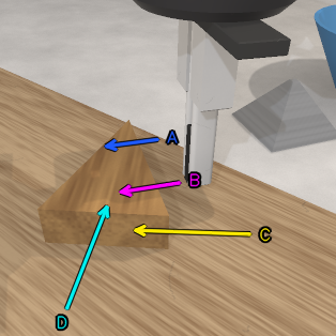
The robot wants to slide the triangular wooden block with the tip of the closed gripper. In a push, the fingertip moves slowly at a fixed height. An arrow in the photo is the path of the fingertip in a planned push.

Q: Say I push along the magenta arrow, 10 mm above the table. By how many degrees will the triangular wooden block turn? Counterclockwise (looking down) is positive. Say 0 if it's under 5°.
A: 0
